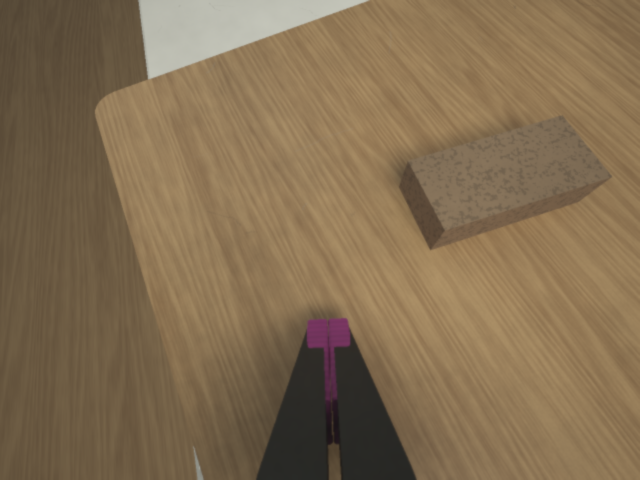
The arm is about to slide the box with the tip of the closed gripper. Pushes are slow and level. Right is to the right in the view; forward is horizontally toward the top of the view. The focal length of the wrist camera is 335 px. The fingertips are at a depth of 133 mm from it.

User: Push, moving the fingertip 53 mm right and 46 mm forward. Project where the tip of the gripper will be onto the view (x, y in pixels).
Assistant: [445, 231]

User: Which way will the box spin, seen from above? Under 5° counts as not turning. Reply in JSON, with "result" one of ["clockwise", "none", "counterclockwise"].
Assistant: {"result": "none"}

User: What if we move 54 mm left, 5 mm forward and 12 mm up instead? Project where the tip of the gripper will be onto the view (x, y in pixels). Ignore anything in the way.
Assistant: [185, 321]
